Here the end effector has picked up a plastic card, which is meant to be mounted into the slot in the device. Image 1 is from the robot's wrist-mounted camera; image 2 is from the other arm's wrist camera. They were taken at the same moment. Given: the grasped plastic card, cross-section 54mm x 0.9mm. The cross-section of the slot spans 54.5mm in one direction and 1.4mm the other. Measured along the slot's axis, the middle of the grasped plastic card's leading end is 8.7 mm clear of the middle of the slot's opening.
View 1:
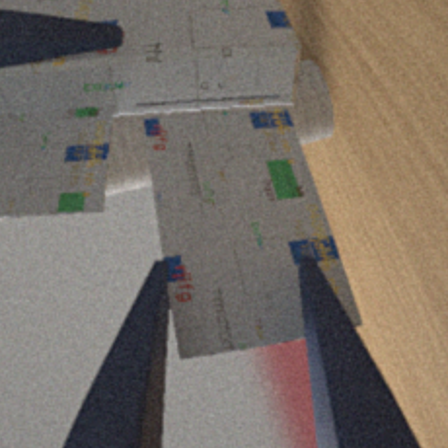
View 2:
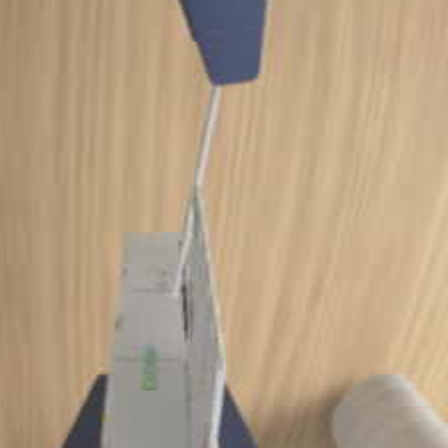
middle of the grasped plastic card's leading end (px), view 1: (217, 112)
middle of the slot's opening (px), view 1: (208, 100)
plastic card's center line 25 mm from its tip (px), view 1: (231, 167)
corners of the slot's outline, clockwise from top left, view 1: (139, 103), (277, 94), (277, 97), (139, 106)
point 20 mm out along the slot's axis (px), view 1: (213, 134)
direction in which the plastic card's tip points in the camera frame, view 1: [-0.21, -0.79, 0.58]
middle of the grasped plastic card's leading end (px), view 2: (180, 255)
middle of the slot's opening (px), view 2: (183, 282)
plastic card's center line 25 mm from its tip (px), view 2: (196, 180)
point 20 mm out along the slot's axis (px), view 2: (185, 227)
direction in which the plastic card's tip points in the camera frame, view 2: [-0.17, 0.87, 0.45]
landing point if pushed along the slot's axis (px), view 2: (180, 278)
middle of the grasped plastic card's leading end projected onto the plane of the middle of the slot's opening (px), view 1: (215, 97)
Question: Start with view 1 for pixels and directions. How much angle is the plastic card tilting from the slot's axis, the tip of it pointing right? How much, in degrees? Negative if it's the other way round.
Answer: -5
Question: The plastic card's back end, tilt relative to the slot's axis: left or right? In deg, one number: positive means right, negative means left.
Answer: 5
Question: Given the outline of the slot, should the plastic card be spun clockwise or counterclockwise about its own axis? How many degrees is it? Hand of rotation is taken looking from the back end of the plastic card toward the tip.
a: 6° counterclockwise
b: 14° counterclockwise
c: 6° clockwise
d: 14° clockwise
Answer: a
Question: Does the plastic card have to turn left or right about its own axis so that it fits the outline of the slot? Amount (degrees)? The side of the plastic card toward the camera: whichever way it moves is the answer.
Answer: 6° left
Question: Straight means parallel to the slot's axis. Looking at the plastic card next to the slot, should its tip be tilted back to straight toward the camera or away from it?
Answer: Its tip should be tilted back away from the camera.
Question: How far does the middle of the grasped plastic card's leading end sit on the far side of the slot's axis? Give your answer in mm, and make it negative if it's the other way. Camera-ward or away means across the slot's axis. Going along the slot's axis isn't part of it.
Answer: -0.8
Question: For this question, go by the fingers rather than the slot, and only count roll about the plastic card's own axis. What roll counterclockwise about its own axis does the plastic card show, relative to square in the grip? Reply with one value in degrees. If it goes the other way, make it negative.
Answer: -10
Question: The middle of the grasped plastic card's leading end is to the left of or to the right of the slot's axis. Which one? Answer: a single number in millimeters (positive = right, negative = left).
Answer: 2.5
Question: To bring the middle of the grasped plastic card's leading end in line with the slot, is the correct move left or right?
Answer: left
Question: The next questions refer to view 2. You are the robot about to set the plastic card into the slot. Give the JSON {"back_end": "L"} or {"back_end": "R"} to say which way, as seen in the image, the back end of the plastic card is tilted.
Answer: {"back_end": "R"}
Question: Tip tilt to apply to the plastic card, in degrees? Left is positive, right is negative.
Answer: -10°
